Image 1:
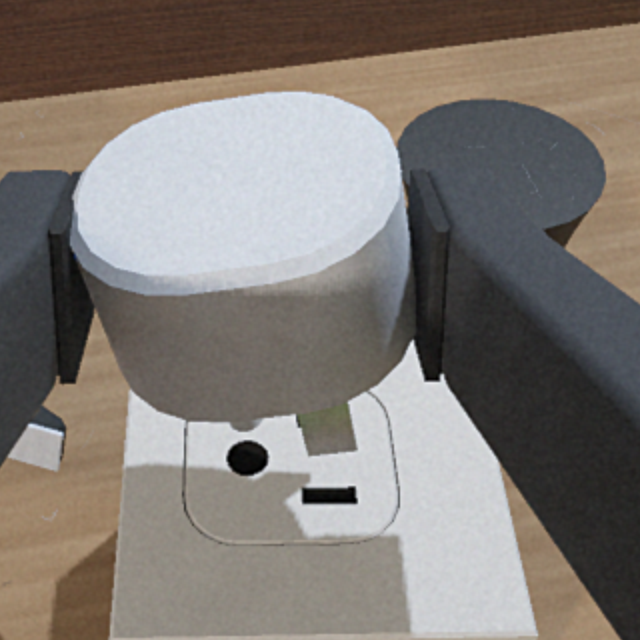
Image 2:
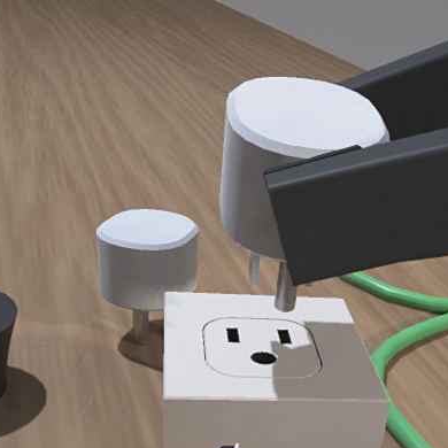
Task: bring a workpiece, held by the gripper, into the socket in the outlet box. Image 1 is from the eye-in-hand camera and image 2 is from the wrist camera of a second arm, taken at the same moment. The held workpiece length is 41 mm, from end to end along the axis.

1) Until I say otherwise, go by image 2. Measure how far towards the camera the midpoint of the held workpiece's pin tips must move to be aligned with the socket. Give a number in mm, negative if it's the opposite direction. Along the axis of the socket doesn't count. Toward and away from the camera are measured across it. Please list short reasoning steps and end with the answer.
Image 2: lower end at (281, 292), socket at (261, 346)
Image 1: lower end at (290, 414), socket at (289, 457)
Let g be the gap along the axis, d the offset away from image 2's camera, and s the offset to the right in image 2
s ≈ 3.5 mm
In image 2 it looks 12.7 mm out along the axis: 0.88 g + 0.47 d - 0.01 s = 12.7
In image 1 it looks 0.0 mm across the axis (right is positive): 1.0 d - 0.09 s = 0.0
Solving: g = 14.3 mm, d = 0.3 mm
Answer: 0.3
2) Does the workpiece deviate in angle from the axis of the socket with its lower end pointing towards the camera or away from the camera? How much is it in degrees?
10 degrees away
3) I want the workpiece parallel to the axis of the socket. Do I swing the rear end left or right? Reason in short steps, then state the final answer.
Lower end at (281, 292)
30 mm back along its center line: (300, 167)
If it were straight, that would be at (296, 158)
The difference has a component of 4.5 px right
At about 4.92 px/mm, that's 4.5 / 4.92 = 0.9 mm
Its rear end leans asin(0.9 / 30) = 2° that way, so its lower end points left
Answer: Left
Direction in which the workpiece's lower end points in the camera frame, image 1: [0.18, 0.76, 0.62]
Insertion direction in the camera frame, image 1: [0.01, 0.78, 0.63]
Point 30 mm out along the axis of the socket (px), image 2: (272, 223)
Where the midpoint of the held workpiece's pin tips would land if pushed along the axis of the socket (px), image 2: (275, 346)
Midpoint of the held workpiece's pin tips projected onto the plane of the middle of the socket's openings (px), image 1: (288, 478)
